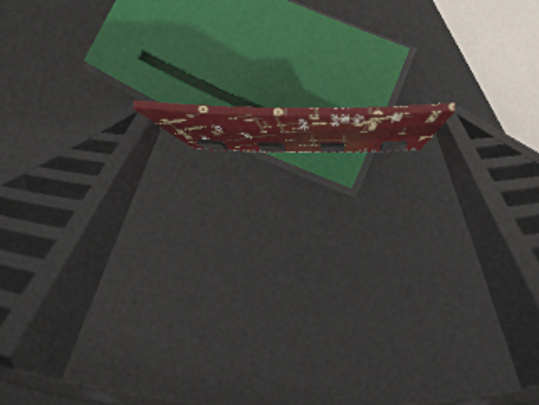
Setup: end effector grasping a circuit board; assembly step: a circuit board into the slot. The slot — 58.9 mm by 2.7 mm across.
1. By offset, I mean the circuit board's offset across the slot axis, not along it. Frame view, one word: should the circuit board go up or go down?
up
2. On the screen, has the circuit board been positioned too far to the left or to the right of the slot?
It has been positioned too far to the right.
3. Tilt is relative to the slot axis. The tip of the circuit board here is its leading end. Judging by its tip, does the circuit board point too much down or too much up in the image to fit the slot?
down
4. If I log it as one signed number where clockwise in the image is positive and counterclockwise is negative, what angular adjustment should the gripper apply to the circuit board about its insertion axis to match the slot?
23°
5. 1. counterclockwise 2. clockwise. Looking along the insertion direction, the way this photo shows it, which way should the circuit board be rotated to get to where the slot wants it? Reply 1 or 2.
2
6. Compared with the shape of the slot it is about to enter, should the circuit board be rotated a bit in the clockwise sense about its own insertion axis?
Yes
